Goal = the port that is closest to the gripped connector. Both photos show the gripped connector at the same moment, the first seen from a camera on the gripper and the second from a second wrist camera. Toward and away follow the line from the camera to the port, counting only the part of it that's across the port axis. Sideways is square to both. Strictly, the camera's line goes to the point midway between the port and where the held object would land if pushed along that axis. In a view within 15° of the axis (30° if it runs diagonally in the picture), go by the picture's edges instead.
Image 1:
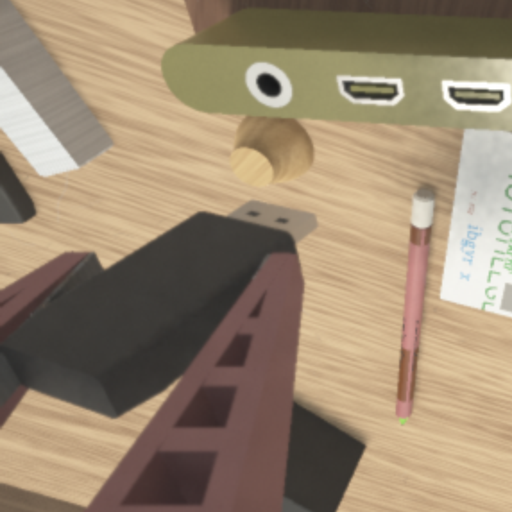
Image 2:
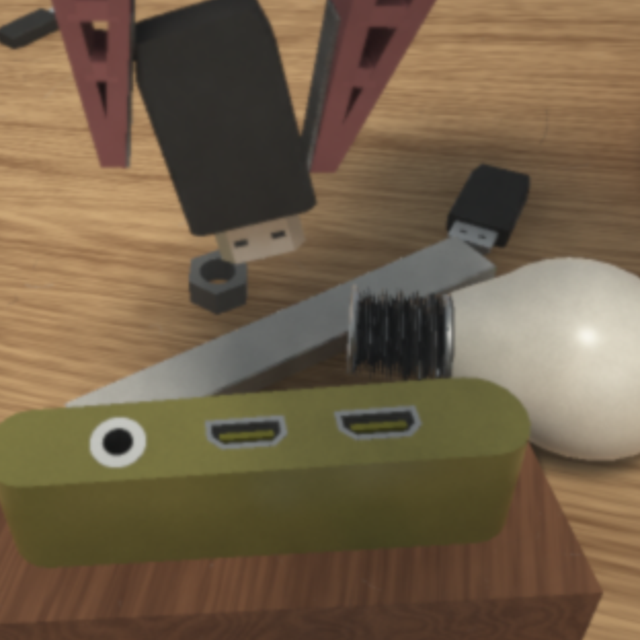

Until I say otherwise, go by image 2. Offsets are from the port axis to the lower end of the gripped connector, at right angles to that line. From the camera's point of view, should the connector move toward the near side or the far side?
Toward the far side.
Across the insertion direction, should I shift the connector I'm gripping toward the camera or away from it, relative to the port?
I should shift it away from the camera.
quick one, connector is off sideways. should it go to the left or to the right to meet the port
to the left
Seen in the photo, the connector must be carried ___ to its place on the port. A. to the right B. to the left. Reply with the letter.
B
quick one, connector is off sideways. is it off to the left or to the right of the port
to the right
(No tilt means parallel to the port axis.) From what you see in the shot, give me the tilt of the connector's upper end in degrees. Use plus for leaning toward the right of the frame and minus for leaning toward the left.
-12°
